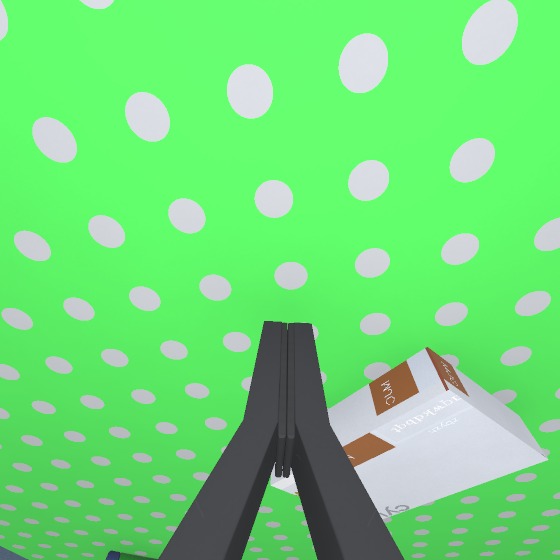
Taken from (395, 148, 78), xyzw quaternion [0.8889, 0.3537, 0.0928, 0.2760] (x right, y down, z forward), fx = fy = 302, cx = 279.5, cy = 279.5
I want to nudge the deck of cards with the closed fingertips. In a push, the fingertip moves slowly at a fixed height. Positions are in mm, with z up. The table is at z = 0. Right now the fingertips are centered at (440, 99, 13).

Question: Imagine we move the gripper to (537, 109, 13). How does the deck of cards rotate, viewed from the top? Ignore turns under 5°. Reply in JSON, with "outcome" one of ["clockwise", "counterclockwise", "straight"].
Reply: {"outcome": "clockwise"}
